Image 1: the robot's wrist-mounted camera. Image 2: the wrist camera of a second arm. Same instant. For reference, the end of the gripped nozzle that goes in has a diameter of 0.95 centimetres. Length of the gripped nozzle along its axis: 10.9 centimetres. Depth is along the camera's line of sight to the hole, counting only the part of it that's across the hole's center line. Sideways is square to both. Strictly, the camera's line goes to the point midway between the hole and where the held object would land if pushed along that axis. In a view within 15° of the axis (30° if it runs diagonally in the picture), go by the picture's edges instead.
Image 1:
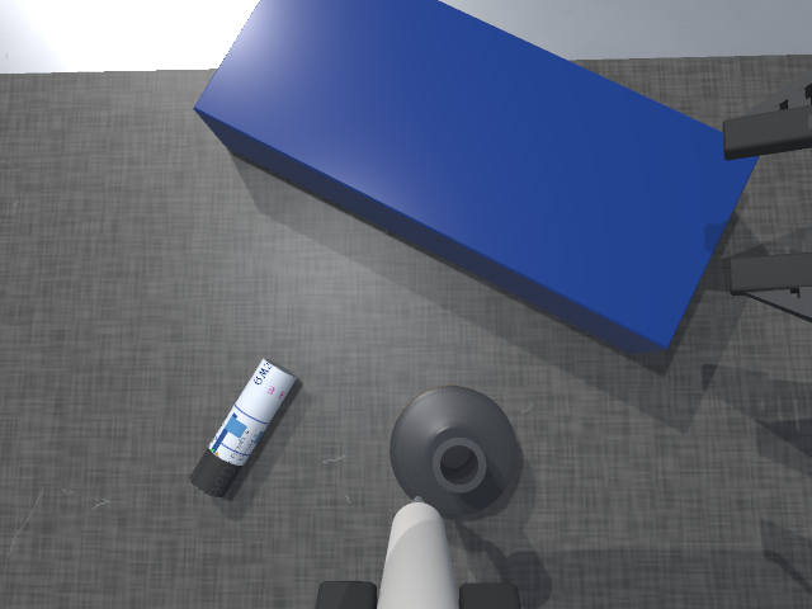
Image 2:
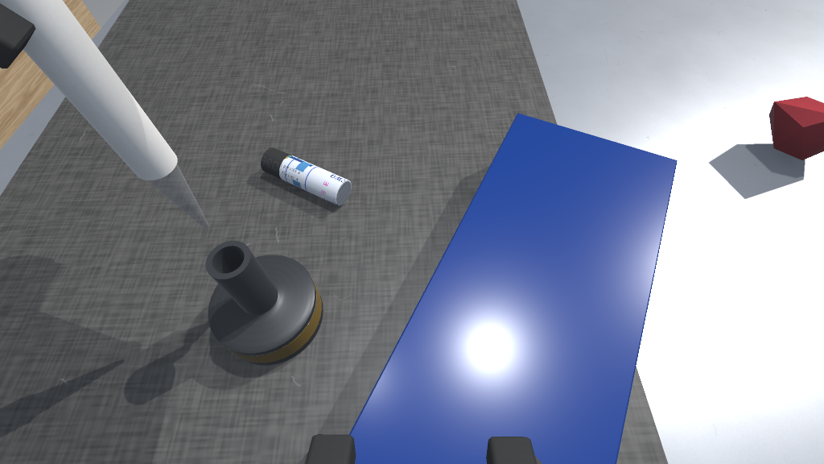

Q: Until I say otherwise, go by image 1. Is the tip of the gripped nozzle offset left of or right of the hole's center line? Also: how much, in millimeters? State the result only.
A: left, 12 mm
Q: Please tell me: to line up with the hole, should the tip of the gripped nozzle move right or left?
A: right
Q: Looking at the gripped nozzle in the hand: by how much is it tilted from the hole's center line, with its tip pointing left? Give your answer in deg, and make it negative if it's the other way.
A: 1
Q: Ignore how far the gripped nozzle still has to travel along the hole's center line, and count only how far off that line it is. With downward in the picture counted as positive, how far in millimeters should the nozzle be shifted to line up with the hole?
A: -9 mm
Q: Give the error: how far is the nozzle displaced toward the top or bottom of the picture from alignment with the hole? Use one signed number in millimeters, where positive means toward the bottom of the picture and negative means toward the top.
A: +9 mm
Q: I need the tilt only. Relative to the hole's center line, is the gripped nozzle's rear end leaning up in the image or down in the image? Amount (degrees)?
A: 0°
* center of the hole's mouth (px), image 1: (459, 465)
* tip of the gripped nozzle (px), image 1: (418, 499)
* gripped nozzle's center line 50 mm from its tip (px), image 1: (418, 556)
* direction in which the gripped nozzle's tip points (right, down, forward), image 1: [0.02, 0.14, 0.99]
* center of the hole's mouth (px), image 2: (228, 259)
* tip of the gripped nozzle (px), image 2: (206, 226)
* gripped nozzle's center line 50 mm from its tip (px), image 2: (115, 114)
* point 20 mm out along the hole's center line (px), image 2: (201, 226)
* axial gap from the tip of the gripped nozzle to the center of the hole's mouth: 4 mm
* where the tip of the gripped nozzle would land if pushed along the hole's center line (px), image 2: (211, 232)
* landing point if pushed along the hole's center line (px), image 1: (418, 496)
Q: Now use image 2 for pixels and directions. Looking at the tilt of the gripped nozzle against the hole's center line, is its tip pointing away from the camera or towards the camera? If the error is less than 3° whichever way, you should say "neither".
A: neither
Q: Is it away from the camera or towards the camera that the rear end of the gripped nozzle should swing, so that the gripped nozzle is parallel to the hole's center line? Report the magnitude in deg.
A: away, 1°
